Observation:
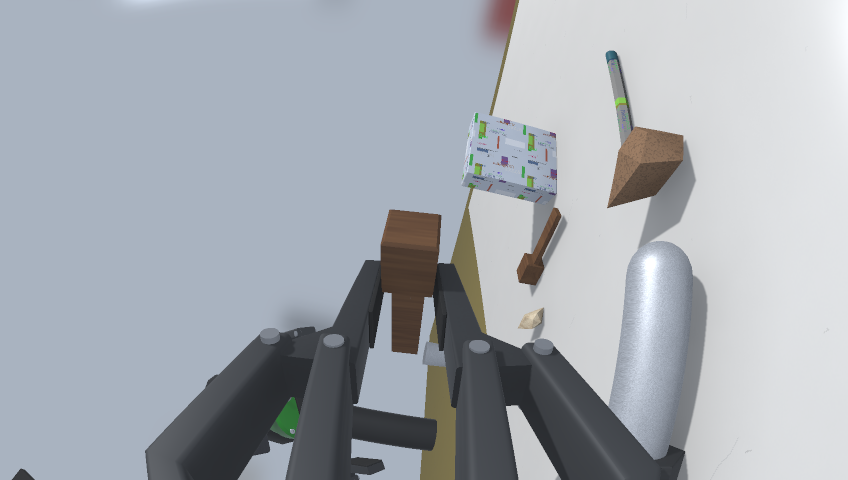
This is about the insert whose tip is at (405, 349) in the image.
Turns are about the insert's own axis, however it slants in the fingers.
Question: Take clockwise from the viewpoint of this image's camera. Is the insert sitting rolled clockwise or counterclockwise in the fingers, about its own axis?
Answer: Clockwise
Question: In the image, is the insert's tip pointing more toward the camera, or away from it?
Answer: Away
